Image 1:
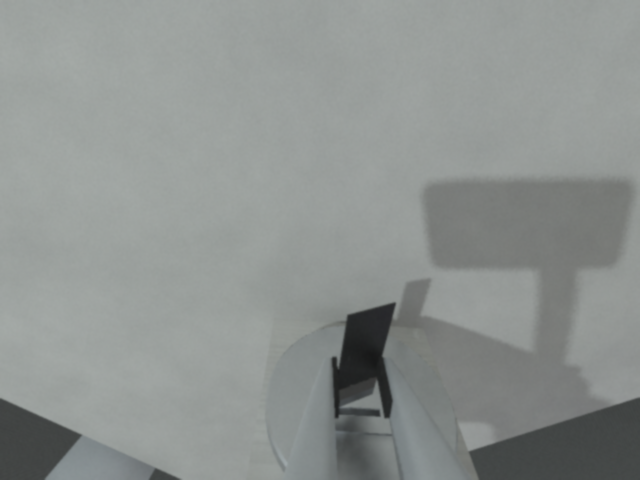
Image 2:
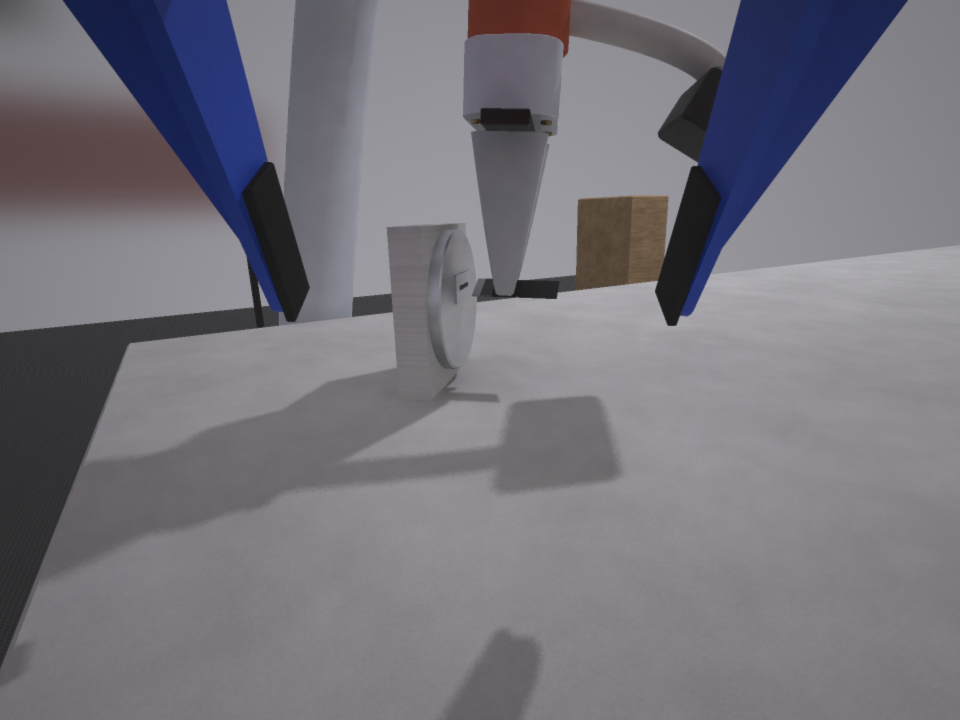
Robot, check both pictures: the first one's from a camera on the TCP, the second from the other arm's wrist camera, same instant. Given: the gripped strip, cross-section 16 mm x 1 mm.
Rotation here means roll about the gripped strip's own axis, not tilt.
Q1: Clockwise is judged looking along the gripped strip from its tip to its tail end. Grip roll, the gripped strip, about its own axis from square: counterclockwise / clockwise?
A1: clockwise
